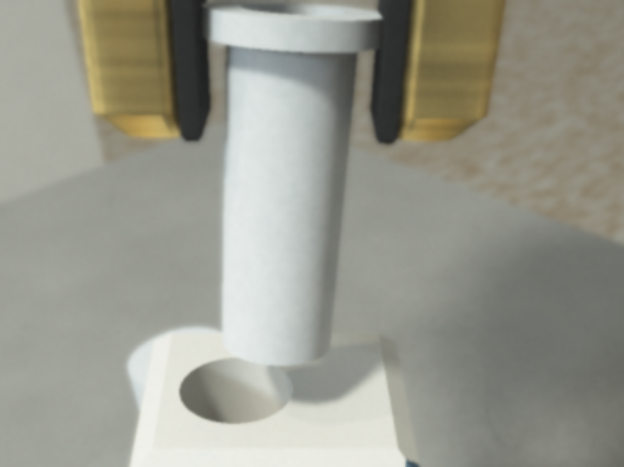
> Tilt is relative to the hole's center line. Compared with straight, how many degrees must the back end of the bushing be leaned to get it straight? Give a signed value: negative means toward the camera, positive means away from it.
-8°
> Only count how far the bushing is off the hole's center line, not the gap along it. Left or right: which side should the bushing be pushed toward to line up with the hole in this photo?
left
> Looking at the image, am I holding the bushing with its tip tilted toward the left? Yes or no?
Yes
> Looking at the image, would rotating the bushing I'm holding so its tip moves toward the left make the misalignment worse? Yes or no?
Yes
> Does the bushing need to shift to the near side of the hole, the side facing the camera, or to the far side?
far
